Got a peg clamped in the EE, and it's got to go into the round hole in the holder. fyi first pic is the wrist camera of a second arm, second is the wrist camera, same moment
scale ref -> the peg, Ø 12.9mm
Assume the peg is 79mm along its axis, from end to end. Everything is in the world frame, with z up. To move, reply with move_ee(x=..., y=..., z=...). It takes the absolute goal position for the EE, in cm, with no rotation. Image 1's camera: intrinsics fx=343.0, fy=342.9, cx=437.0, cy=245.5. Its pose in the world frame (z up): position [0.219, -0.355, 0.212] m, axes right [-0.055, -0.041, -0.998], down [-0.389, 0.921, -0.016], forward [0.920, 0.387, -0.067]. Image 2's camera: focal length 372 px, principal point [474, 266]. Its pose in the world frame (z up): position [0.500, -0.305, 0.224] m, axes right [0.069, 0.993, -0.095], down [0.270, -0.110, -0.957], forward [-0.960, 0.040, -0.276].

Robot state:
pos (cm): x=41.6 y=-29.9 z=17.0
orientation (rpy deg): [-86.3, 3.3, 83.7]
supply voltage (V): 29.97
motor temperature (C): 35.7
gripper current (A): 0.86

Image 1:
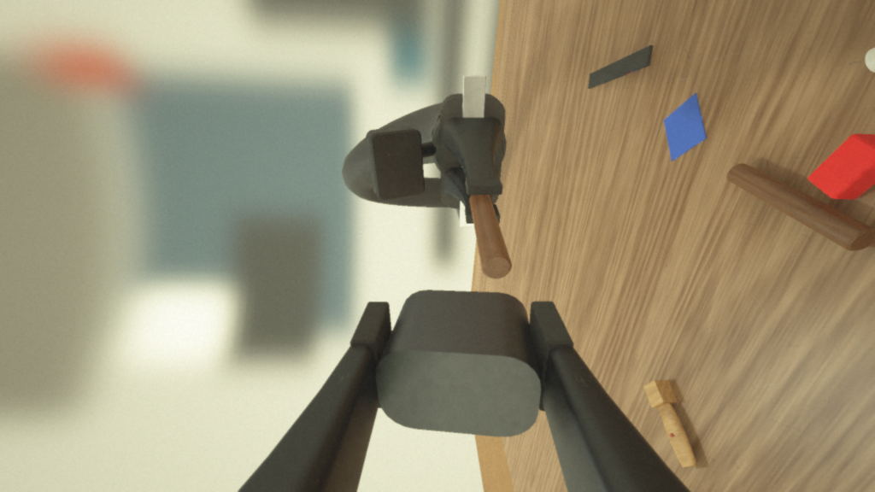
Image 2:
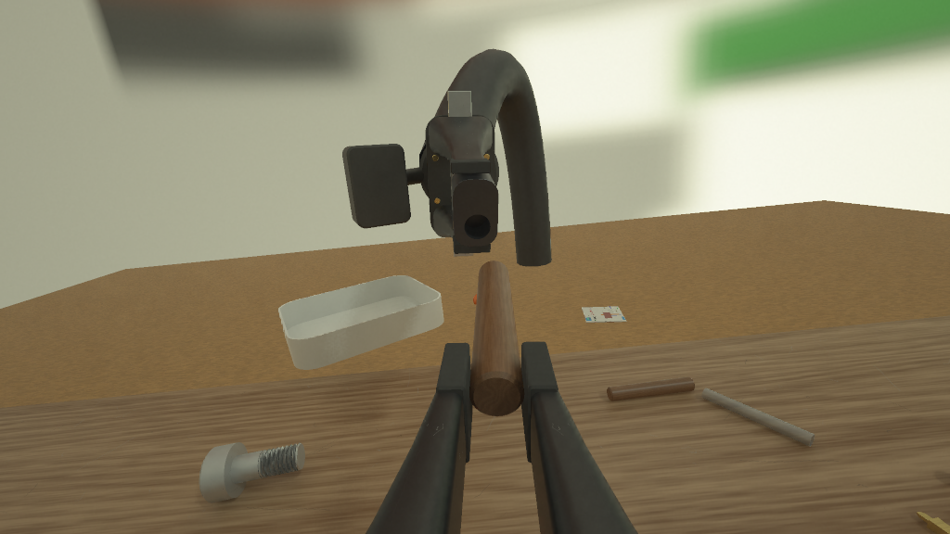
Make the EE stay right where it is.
move_ee(x=41.6, y=-29.9, z=17.0)
